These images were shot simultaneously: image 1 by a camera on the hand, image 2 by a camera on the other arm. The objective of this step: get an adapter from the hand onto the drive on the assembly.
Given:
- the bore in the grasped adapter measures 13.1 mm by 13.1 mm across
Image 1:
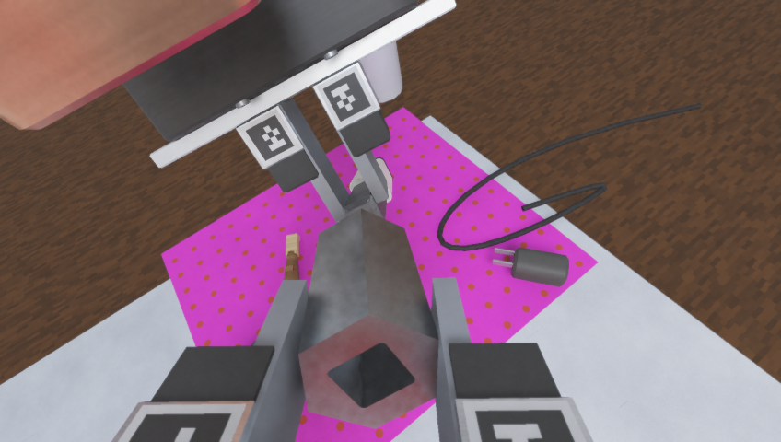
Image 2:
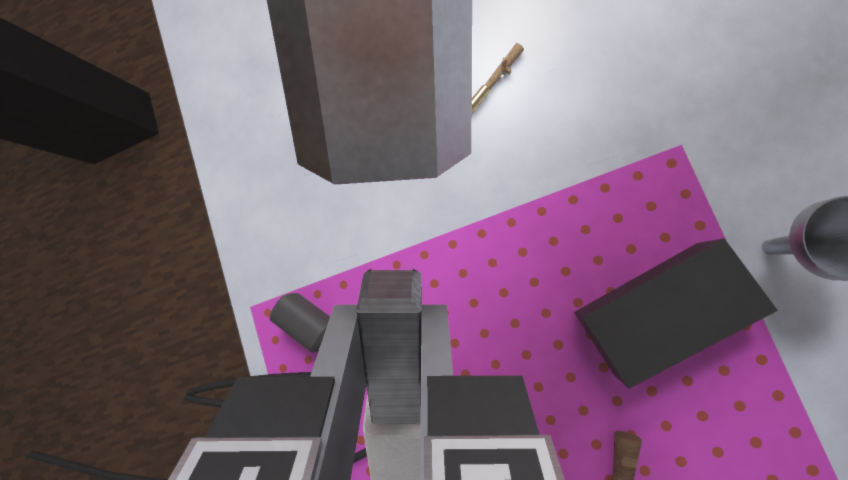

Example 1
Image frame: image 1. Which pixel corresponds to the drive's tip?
x=363, y=217

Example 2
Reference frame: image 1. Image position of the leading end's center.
x=363, y=251

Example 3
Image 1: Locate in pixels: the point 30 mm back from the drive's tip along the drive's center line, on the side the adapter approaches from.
x=355, y=246

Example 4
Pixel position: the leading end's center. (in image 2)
x=386, y=160

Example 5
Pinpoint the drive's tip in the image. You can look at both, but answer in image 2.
x=390, y=283

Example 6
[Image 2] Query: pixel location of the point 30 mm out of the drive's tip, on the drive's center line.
x=381, y=140

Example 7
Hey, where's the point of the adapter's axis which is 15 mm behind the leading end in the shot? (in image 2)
x=377, y=67

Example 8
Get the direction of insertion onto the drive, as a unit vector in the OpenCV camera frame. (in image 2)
[-0.01, 0.82, 0.57]

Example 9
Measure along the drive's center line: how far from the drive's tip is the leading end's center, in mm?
24.7 mm

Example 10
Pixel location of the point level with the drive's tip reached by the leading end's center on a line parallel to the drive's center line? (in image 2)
x=392, y=269

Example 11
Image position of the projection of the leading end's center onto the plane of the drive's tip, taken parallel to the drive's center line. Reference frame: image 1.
x=368, y=227

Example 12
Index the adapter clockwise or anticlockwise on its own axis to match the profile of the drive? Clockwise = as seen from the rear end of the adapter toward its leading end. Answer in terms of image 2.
clockwise

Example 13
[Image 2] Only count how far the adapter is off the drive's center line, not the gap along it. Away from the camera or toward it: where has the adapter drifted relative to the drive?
Away from it

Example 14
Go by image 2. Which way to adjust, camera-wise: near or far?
Near.

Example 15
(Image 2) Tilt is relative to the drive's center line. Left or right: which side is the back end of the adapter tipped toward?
Left

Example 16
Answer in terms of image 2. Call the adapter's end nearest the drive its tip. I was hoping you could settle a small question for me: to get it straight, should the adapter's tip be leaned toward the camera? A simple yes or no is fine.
No

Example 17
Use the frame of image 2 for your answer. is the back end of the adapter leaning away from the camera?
yes

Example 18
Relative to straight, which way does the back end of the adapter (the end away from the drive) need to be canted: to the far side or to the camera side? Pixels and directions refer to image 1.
Camera side

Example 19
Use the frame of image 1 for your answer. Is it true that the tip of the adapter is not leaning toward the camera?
No
